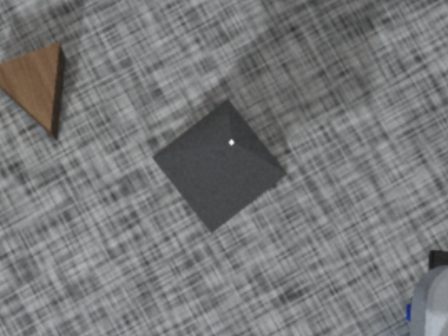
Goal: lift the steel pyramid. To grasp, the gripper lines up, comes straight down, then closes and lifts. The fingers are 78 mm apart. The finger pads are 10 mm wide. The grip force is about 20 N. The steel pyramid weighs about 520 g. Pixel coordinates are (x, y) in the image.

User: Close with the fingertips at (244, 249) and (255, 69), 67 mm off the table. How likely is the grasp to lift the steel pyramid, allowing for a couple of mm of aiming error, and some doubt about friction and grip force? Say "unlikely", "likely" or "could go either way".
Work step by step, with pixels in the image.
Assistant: Way in: clear.
The fingers overlap it by 7 mm from their tips.
They meet a corner or a slope.
That's too steep for friction to hold.
Answer: unlikely
